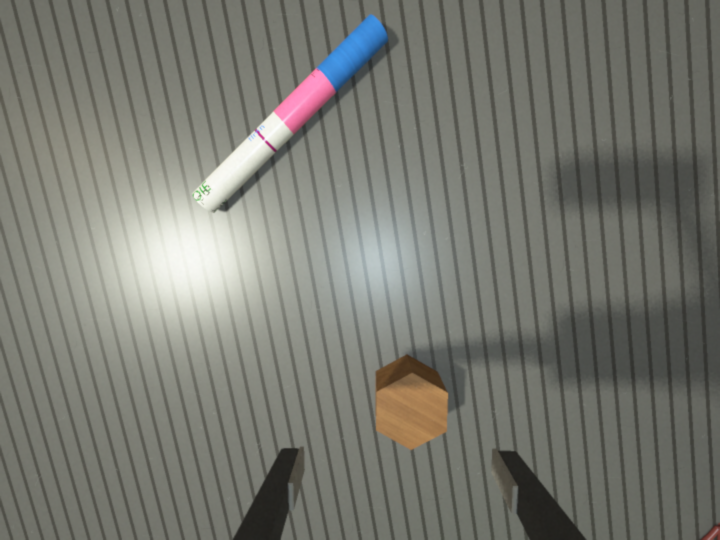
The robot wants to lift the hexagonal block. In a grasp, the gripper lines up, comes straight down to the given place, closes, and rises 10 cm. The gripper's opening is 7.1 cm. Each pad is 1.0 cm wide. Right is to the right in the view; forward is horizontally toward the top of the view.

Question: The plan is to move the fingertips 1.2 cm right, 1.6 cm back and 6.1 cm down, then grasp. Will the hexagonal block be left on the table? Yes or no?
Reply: Yes

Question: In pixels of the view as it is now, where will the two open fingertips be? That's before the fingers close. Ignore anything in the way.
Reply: (347, 414) and (474, 415)
